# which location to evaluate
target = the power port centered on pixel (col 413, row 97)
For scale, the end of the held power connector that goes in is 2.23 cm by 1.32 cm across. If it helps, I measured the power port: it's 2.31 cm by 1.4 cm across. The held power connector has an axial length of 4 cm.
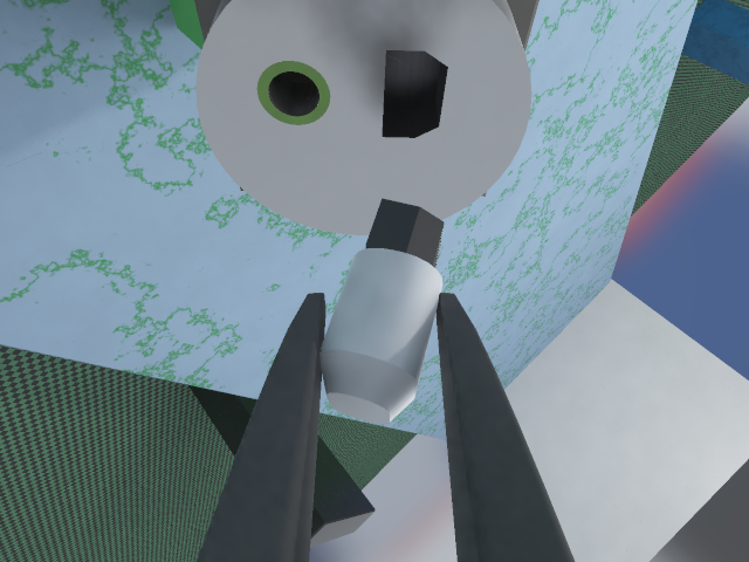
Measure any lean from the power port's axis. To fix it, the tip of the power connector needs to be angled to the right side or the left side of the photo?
It needs to be angled to the left side.
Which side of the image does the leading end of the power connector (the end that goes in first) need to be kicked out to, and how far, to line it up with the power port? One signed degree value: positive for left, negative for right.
17°
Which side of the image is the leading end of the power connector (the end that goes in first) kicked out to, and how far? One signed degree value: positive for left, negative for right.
-17°
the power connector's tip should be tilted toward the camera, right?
no
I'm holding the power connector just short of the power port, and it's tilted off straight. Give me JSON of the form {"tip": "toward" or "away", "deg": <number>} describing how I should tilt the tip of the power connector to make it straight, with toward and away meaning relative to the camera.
{"tip": "away", "deg": 7}
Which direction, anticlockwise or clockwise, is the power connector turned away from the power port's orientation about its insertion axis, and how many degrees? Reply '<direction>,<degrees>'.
anticlockwise,2
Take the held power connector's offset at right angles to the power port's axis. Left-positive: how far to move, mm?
-2 mm
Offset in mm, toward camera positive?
-14 mm
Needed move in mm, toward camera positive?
14 mm
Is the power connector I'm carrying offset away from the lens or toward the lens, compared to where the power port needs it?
It's offset away from the lens.
